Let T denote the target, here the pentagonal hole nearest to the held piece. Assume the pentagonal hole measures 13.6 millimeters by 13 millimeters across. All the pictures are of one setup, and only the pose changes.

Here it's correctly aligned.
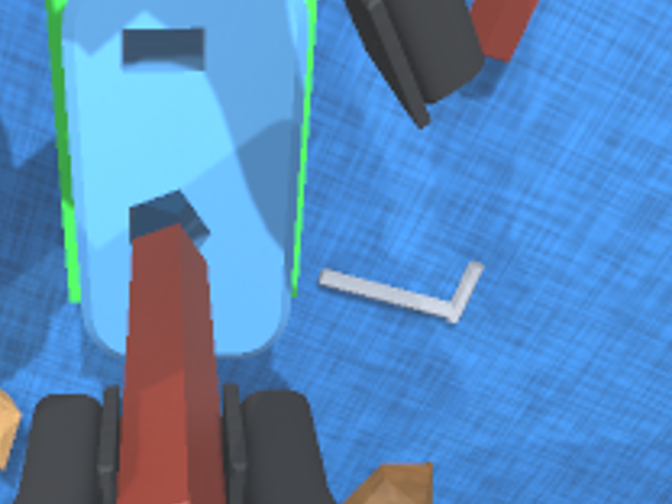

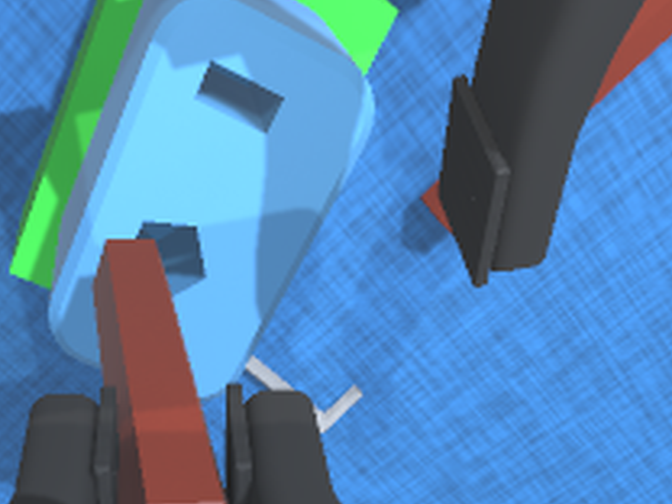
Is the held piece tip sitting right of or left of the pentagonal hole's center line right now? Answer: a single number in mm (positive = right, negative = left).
-5.6
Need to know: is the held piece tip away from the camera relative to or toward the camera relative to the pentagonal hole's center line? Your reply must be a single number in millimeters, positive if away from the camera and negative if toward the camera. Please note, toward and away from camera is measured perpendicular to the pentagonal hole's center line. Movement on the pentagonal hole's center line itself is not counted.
-2.4
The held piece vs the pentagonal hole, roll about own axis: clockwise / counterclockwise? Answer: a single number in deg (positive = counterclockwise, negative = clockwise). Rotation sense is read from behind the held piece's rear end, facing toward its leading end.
6
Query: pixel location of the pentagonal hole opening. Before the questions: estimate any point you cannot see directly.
[165, 260]
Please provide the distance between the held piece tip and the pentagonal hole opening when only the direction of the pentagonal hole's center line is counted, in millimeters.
10.2 mm
